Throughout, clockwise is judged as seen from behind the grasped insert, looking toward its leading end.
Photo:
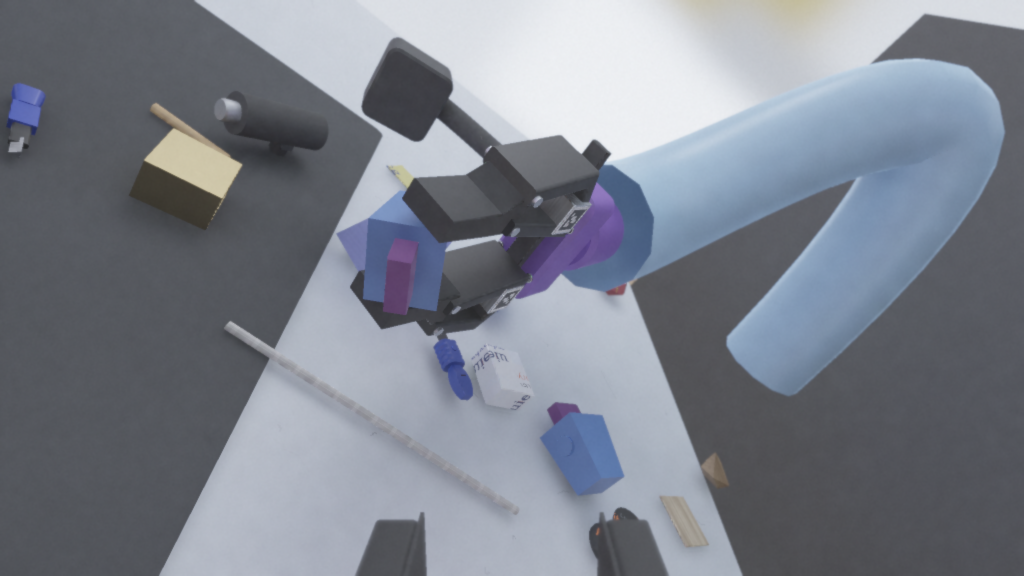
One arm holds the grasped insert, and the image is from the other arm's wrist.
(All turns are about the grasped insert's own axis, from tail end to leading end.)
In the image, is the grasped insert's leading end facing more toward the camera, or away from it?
toward

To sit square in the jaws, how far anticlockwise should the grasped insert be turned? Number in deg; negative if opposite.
22

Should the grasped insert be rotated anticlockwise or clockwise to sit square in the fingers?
anticlockwise
